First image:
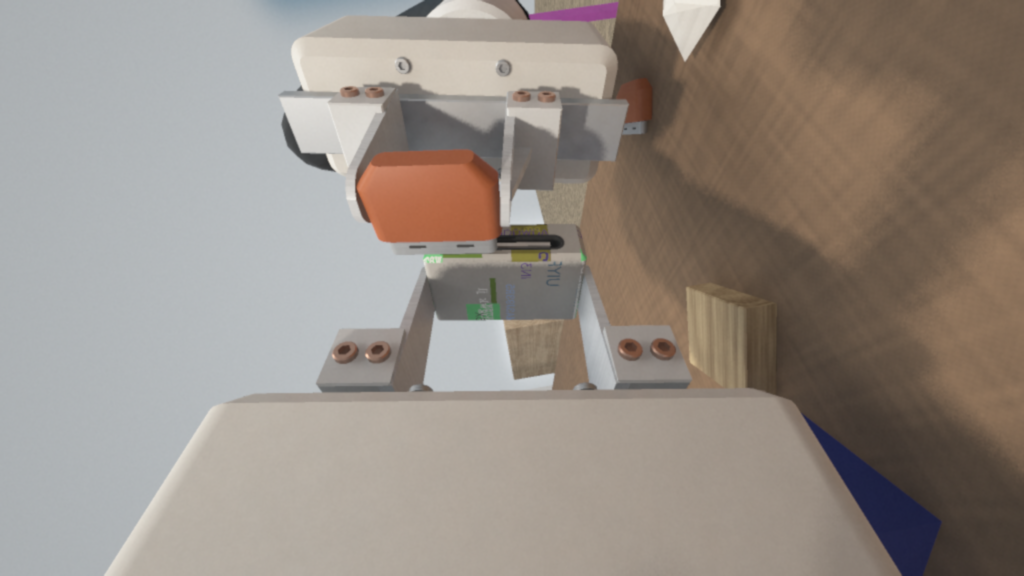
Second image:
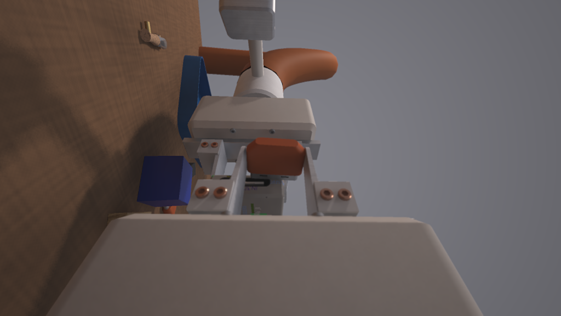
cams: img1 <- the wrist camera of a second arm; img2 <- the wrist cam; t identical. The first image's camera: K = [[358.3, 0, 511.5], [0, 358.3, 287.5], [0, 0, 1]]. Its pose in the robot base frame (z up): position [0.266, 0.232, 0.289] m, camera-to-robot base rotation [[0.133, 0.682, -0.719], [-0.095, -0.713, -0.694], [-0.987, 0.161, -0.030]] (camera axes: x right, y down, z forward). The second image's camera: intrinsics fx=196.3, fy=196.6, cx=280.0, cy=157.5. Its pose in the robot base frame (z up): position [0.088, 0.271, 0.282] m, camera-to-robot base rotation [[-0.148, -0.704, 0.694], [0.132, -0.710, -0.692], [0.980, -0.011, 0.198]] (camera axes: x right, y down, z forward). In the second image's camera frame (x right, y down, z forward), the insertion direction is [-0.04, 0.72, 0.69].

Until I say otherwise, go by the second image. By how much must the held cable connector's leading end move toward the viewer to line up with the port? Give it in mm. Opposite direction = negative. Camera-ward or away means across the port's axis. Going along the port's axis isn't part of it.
2
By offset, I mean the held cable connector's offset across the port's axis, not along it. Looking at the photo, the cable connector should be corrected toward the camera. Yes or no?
Yes
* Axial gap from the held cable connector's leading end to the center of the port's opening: 1 mm
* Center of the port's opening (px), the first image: (509, 242)
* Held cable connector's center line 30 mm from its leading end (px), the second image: (276, 142)
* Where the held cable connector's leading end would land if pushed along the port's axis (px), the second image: (273, 177)
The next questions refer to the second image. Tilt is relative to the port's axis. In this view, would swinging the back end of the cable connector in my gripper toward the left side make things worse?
No
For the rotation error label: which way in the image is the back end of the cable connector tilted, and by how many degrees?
Right, 2°
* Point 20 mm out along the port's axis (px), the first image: (508, 185)
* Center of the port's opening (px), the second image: (244, 181)
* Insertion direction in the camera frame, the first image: [0.01, 0.71, 0.71]
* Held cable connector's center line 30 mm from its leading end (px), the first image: (422, 158)
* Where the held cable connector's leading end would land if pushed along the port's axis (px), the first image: (445, 250)
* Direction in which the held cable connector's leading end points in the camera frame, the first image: [0.04, 0.67, 0.74]
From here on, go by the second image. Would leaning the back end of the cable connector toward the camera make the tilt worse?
No
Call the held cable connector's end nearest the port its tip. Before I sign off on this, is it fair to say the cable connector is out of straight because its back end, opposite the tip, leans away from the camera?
Yes
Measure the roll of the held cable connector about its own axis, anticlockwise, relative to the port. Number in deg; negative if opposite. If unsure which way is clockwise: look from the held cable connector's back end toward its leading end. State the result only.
-2
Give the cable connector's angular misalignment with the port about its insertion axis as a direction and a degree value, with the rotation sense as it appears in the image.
clockwise 2 deg
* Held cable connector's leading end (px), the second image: (274, 176)
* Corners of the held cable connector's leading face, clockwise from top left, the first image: (395, 244), (497, 241), (496, 253), (391, 255)
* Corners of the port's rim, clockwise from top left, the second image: (221, 178), (268, 178), (268, 185), (219, 185)
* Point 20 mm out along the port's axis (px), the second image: (241, 160)
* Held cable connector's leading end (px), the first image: (444, 248)
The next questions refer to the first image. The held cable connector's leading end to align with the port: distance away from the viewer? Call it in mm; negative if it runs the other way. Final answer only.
2
